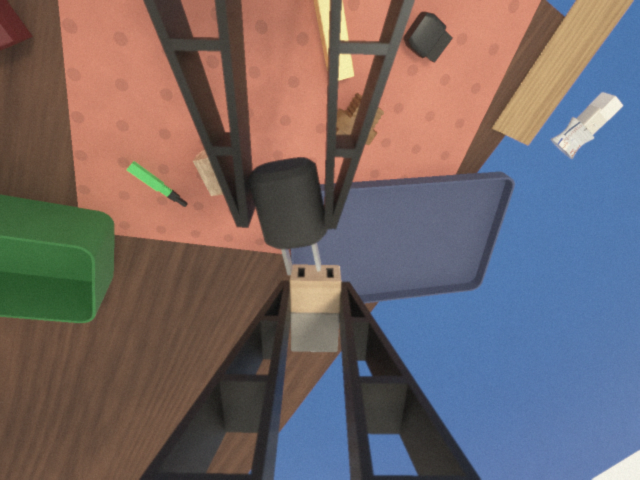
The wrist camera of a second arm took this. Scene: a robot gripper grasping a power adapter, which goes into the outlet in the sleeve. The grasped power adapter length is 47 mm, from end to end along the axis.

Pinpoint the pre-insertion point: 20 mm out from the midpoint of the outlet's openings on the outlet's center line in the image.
[316, 231]

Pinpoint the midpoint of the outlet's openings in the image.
[315, 272]

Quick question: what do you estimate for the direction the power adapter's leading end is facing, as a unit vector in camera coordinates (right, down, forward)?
[0.17, 0.88, 0.44]

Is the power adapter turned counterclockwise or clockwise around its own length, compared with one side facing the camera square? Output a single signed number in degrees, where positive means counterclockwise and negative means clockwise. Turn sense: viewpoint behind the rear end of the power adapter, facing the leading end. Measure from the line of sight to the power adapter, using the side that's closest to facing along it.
-11.3

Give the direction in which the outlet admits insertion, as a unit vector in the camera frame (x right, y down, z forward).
[-0.02, 0.89, 0.45]

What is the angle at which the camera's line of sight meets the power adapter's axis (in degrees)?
59.6 degrees

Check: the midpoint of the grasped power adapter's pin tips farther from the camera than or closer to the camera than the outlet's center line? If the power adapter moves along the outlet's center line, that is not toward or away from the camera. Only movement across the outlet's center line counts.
closer

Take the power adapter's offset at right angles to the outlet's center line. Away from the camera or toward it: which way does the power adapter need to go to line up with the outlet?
away

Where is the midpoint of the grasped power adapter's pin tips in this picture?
[304, 269]

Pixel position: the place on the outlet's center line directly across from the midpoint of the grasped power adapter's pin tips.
[315, 266]

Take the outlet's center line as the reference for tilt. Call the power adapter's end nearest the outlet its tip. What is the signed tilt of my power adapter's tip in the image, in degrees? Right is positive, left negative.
11.2°

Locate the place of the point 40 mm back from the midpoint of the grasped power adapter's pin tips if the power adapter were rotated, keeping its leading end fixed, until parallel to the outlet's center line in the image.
[304, 180]

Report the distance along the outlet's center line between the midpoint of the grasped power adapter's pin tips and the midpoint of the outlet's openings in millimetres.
3 mm

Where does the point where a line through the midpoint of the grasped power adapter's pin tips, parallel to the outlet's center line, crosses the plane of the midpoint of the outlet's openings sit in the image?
[304, 276]

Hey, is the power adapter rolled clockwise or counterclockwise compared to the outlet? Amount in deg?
clockwise, 2.6 degrees
